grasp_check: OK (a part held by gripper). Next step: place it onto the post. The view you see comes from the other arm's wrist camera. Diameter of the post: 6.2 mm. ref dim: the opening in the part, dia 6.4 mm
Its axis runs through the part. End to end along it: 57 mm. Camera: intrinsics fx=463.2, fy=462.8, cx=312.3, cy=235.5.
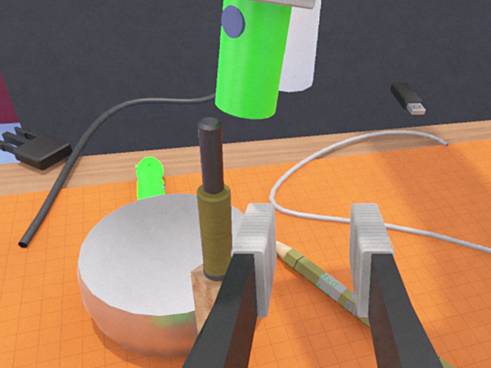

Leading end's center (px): (245, 107)

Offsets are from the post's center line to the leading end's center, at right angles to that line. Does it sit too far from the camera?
Yes.
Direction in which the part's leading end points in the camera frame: [-0.20, 0.81, 0.56]
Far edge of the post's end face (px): (209, 117)
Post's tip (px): (209, 121)
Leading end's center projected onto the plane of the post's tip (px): (245, 117)
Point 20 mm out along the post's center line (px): (204, 43)
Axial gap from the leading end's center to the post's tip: 3.0 mm
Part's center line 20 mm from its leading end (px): (255, 27)

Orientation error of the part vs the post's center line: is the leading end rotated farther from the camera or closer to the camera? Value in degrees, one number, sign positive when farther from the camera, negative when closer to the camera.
-7

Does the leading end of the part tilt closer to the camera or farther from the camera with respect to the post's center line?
Closer

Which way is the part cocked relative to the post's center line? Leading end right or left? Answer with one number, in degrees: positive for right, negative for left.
-7

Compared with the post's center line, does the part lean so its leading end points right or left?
Left
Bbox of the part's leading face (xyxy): [215, 96, 274, 119]
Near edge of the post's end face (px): (209, 125)
